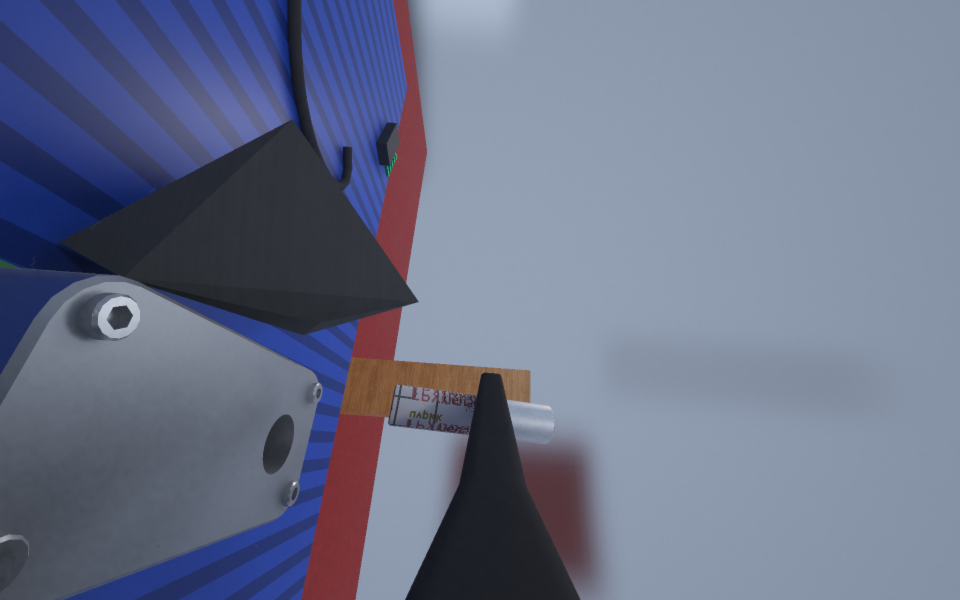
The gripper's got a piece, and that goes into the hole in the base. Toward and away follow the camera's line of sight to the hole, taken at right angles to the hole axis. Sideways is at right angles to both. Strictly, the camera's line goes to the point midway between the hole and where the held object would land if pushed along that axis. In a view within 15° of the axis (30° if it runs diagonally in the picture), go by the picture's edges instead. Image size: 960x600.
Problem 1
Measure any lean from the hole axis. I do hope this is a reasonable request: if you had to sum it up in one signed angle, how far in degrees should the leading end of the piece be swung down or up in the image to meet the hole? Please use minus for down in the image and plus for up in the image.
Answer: -2.6°
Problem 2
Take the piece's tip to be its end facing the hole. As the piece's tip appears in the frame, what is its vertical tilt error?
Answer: Tip tilted up
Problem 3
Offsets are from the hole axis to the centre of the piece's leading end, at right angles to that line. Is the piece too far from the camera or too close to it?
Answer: Too far from the camera, by 9 mm.
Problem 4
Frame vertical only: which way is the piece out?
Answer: Toward the top
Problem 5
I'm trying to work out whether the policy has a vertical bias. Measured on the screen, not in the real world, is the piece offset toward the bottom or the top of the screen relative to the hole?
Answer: Top
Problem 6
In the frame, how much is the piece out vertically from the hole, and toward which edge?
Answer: 11 mm, toward the top edge
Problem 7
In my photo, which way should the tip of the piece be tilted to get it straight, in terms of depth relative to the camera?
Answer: Away from the camera
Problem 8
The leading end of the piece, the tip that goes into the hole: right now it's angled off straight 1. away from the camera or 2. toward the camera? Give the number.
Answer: 2
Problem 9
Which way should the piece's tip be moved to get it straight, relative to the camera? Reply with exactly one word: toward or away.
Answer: away
